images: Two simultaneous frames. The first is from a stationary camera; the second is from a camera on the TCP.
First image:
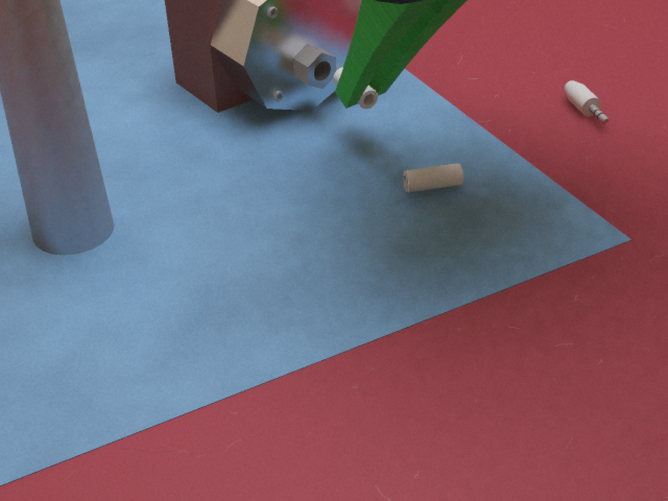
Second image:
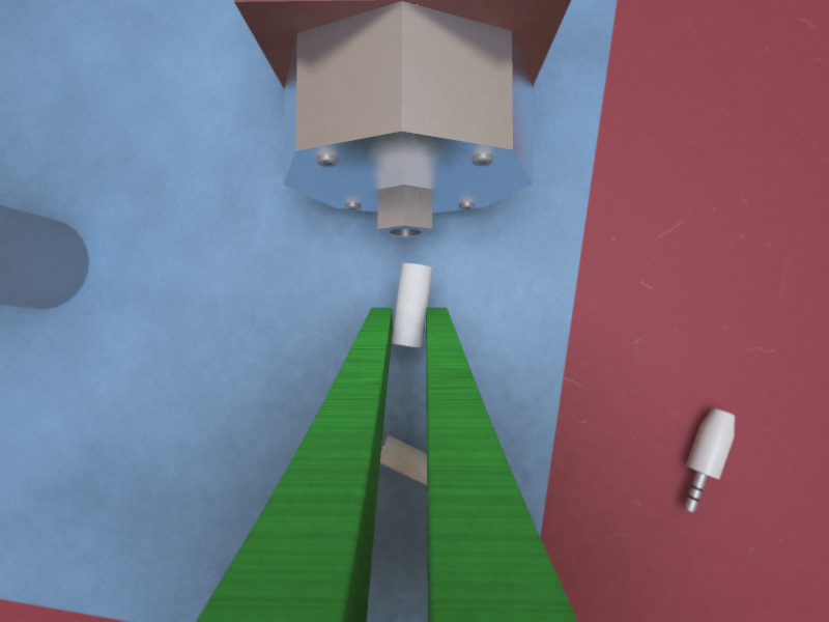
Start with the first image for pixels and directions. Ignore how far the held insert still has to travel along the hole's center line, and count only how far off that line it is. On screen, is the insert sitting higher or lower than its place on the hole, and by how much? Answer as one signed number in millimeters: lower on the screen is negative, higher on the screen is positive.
+2 mm
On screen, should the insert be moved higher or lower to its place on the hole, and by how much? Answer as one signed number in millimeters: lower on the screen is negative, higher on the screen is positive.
-2 mm
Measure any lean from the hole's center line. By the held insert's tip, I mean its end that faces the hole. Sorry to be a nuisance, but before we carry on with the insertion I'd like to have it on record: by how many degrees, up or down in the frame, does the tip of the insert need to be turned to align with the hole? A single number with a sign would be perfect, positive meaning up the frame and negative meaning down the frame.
-6°
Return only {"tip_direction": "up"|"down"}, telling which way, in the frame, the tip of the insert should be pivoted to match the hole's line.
{"tip_direction": "down"}
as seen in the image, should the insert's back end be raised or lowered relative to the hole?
it should be raised.
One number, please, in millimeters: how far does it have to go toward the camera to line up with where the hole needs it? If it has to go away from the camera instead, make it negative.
+3 mm
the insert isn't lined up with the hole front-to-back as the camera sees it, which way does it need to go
forward, toward the camera
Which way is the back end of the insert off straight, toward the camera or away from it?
Toward the camera, by 5°.
